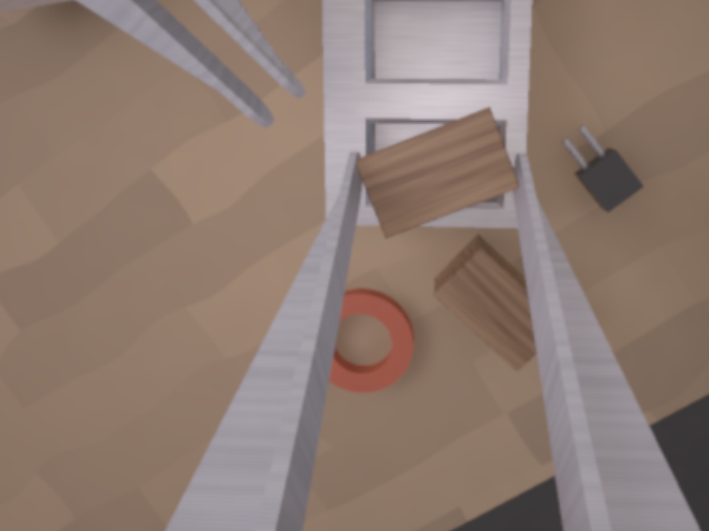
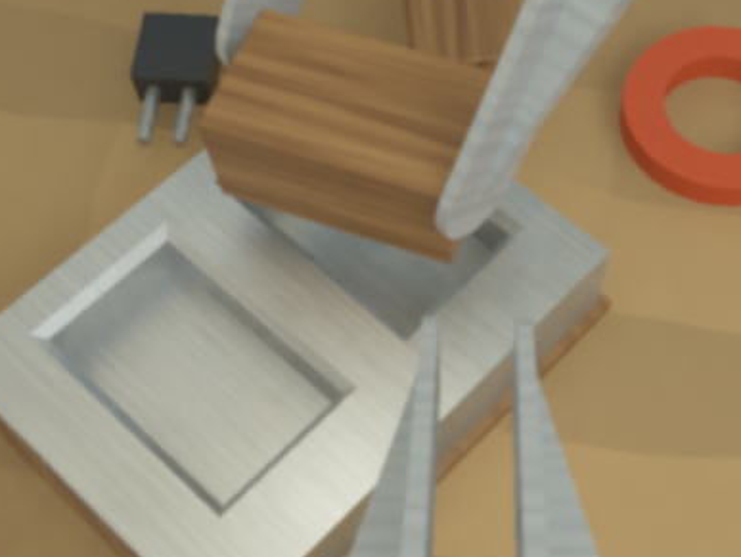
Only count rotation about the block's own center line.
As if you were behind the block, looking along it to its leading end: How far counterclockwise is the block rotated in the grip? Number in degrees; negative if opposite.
22

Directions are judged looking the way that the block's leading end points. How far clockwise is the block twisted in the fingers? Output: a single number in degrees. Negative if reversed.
-22

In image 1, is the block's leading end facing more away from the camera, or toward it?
away

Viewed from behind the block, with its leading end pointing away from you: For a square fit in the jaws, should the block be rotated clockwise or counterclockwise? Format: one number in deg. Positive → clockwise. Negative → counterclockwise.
22

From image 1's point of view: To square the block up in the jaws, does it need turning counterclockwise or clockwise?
clockwise
